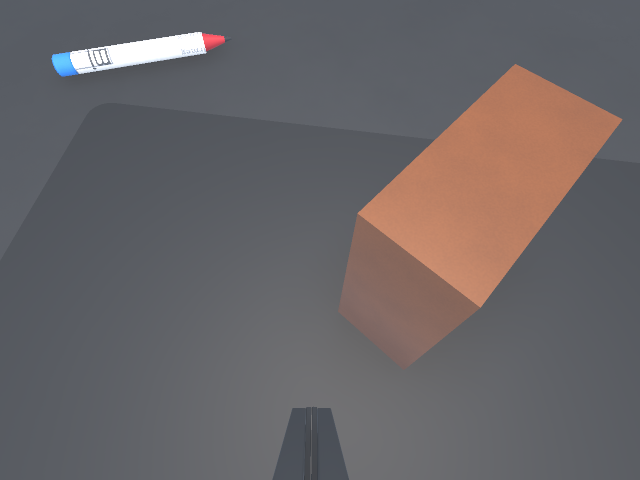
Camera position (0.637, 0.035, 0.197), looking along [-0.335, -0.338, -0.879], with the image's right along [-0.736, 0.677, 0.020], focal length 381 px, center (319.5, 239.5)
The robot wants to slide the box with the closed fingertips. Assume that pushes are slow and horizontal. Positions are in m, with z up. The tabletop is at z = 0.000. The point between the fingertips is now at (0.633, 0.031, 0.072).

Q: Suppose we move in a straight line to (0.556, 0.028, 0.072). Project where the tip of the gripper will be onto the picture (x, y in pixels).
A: (462, 260)

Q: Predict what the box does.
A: It slides, and turns counterclockwise by about 10° (seen from above).
